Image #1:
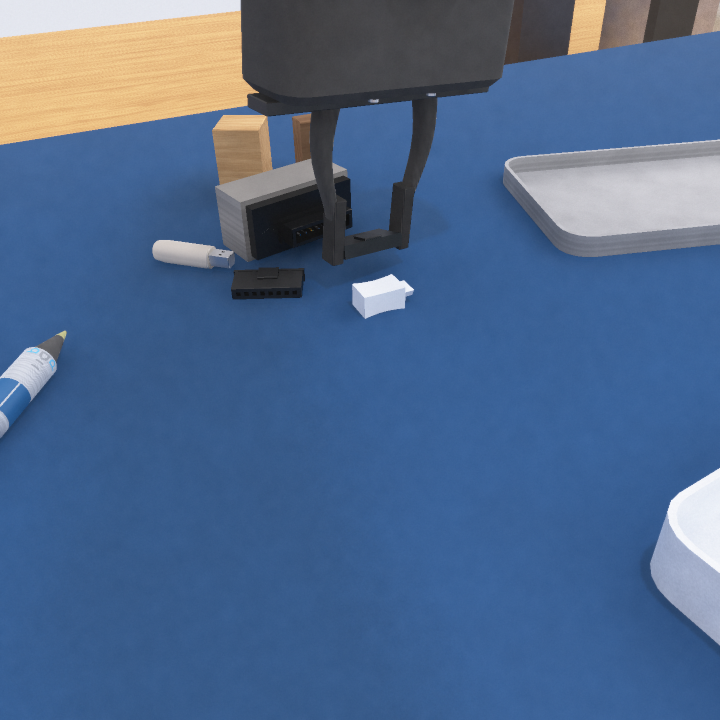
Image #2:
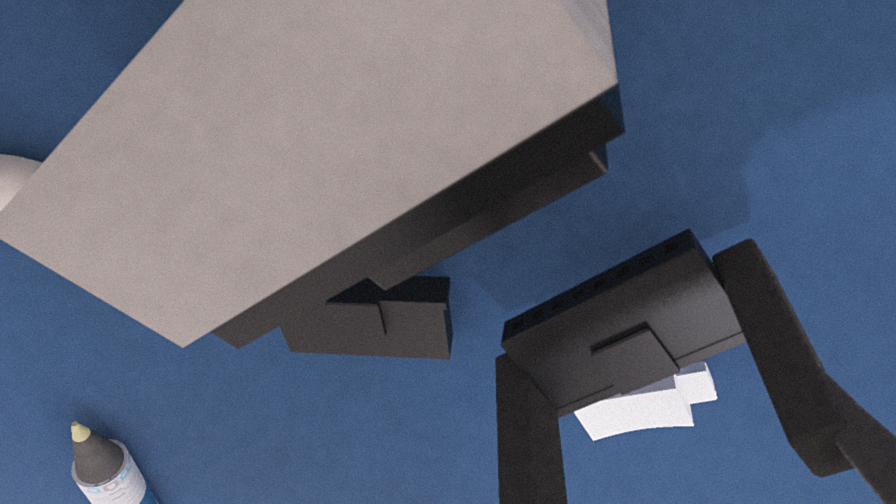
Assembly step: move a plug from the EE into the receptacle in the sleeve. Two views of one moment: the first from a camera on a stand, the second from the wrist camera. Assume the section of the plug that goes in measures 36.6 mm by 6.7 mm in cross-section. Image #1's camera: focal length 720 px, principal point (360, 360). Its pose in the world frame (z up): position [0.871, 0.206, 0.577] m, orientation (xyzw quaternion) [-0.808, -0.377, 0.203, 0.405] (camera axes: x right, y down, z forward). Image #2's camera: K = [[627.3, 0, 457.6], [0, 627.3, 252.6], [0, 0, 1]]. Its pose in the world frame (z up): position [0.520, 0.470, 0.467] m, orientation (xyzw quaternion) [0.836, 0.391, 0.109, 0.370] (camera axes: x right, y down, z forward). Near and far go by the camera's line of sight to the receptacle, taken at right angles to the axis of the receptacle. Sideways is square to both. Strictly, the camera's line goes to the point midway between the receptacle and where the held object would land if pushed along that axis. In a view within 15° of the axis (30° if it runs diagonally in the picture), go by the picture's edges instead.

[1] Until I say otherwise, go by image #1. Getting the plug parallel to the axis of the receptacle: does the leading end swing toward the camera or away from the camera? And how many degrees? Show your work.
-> Leading end at (352, 240)
10 mm back along its center line: (363, 243)
If it were straight, that would be at (363, 247)
The difference has a component of 1.9 px toward the camera
At about 1.32 px/mm, that's 1.9 / 1.32 = 1.4 mm
Its rear end leans asin(1.4 / 10) = 8° that way, so its leading end points away from the camera
Answer: 8° toward
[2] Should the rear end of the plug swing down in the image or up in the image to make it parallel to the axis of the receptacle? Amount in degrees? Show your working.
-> Leading end at (352, 240)
10 mm back along its center line: (363, 243)
If it were straight, that would be at (363, 247)
The difference has a component of 3.2 px up in the image
At about 1.87 px/mm, that's 3.2 / 1.87 = 1.7 mm
Its rear end leans asin(1.7 / 10) = 10° that way, so its leading end points down in the image
Answer: 10° down
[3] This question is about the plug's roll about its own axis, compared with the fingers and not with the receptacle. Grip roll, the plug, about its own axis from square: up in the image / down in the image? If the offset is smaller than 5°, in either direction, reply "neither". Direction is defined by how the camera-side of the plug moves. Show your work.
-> Across its leading end, its midline runs from (352, 234) to (353, 246)
Square in the fingers, that would run from (352, 234) to (353, 246)
So it's rolled about 0°
Answer: neither
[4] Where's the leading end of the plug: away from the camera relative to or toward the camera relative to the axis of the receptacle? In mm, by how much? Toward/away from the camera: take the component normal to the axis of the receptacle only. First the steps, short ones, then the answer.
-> Image #1: leading end at (352, 240), receptacle at (323, 228)
Image #2: leading end at (589, 288), receptacle at (487, 213)
Let g be the gap along the axis, d the offset away from image #1's camera, and s the offset downward in image #1
s ≈ -2.4 mm
In image #1 it looks 17.2 mm out along the axis: 0.66 g + 0.75 d = 17.2
In image #2 it looks 21.0 mm out along the axis: 0.88 g - 0.08 d - 0.47 s = 21.0
Solving: g = 22.8 mm, d = 2.8 mm
Answer: 2.8 mm away
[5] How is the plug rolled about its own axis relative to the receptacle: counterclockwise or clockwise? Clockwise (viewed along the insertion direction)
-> Clockwise
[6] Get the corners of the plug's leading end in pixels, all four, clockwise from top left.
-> (324, 241), (378, 228), (379, 240), (325, 253)
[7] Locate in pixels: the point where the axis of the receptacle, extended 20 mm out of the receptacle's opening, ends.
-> (344, 240)
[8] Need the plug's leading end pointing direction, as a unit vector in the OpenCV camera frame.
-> [-0.59, -0.26, 0.76]
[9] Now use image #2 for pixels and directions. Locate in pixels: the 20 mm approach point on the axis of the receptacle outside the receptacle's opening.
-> (561, 286)
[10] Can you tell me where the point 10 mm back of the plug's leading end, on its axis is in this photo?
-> (620, 329)
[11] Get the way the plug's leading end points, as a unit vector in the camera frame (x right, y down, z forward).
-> [-0.61, -0.73, -0.32]
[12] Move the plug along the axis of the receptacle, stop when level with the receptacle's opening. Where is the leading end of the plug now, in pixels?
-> (506, 202)
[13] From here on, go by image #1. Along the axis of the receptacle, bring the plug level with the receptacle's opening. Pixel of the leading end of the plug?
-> (328, 226)
